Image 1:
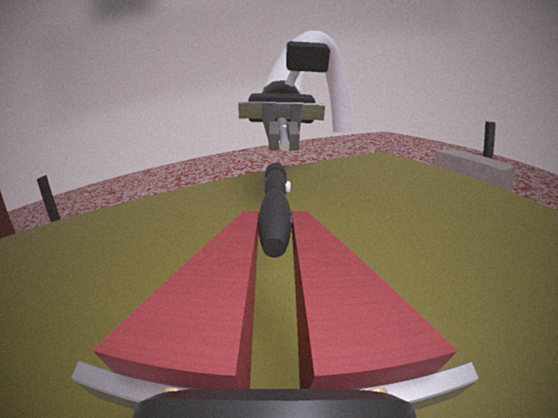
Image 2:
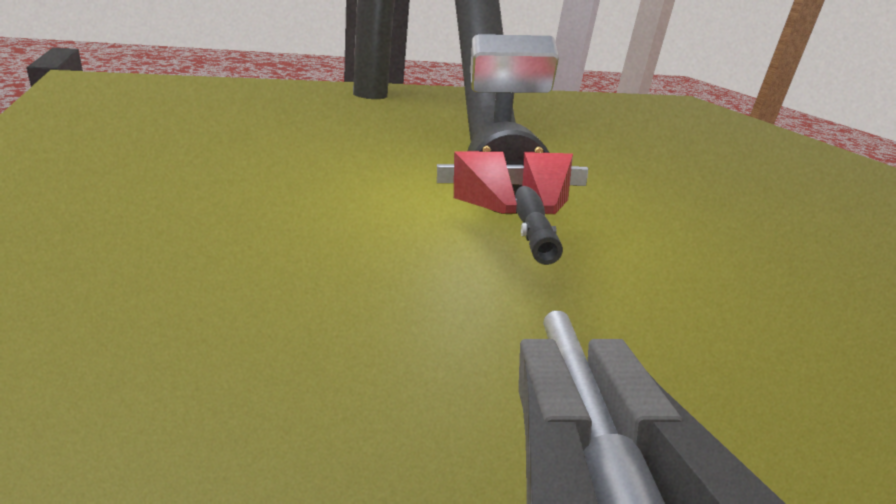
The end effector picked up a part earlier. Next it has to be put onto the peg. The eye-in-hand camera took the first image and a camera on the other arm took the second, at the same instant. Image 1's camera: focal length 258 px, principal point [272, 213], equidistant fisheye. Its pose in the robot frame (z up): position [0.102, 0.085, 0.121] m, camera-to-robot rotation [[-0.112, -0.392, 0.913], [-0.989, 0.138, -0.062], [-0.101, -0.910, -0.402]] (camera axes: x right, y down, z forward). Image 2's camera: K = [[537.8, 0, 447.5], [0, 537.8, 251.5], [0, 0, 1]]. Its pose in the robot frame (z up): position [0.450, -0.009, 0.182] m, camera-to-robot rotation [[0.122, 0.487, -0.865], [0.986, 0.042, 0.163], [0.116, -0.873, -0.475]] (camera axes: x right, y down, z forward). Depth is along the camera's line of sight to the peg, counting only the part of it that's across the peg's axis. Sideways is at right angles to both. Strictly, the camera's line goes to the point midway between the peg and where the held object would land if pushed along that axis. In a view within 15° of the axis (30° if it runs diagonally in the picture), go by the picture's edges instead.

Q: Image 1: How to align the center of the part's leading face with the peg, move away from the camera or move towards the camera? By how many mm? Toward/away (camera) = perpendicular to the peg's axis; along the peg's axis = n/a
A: Away, 0.5 mm
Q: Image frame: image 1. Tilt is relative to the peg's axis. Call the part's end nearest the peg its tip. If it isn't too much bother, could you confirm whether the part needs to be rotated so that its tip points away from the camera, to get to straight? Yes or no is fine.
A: No
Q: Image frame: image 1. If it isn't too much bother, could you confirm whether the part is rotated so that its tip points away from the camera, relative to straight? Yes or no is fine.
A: Yes
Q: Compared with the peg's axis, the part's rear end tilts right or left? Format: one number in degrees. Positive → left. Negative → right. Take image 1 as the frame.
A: 0.1
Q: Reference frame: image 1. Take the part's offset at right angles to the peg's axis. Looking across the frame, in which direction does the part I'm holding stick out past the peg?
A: To the left.
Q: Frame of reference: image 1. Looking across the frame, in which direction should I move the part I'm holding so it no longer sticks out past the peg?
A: To the right.
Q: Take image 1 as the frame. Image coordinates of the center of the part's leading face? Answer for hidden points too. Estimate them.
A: [275, 172]
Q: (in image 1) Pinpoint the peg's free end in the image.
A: [284, 146]
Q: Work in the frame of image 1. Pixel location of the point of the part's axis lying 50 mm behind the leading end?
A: [275, 208]
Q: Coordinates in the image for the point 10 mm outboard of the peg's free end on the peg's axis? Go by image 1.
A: [285, 149]
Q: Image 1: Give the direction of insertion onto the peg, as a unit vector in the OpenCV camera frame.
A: [0.01, -0.51, 0.86]
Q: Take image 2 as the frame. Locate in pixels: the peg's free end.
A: [556, 322]
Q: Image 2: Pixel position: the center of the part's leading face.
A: [547, 251]
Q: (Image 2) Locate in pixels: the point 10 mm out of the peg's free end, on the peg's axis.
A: [550, 307]
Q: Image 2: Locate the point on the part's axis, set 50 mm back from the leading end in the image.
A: [531, 211]
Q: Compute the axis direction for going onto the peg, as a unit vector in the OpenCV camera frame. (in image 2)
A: [0.00, 0.37, -0.93]
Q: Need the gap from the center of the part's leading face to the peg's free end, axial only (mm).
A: 60.4 mm
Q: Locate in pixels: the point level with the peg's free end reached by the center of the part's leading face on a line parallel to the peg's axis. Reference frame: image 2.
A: [580, 322]
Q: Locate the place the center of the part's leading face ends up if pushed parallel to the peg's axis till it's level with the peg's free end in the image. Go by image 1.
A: [275, 146]
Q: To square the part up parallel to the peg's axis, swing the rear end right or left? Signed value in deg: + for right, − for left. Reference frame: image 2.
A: -1.0
